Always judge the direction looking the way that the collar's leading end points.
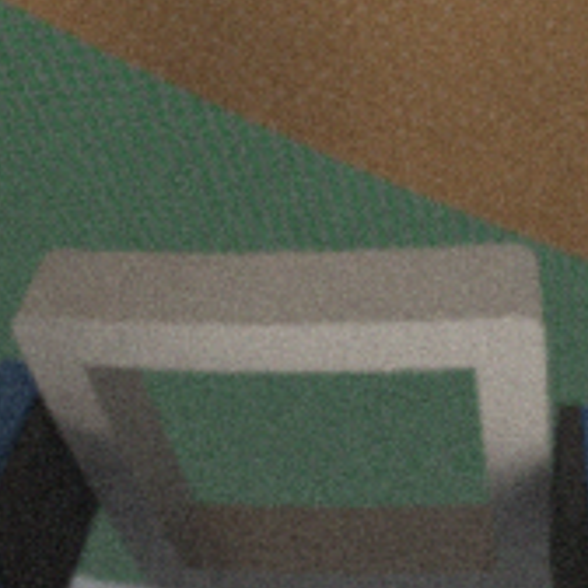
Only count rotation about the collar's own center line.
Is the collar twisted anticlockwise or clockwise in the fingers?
anticlockwise
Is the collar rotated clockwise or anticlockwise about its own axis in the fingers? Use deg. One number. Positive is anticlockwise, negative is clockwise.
4.1
